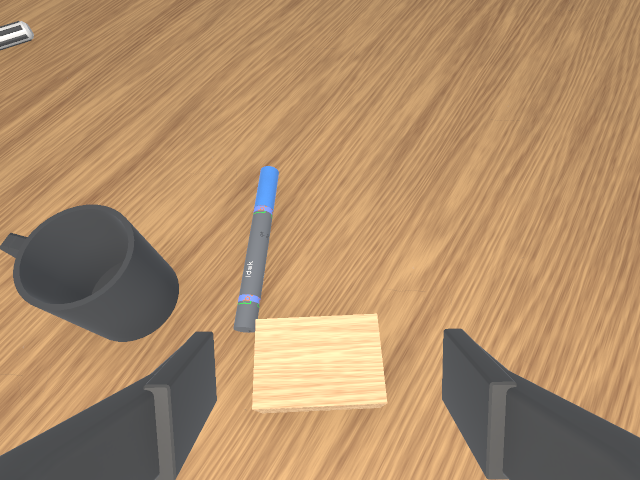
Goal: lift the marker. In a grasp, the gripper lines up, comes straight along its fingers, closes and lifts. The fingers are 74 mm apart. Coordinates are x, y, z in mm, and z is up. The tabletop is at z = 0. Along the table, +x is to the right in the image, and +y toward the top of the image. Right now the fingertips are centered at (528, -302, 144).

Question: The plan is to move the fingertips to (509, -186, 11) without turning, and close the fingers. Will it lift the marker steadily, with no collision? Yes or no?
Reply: No
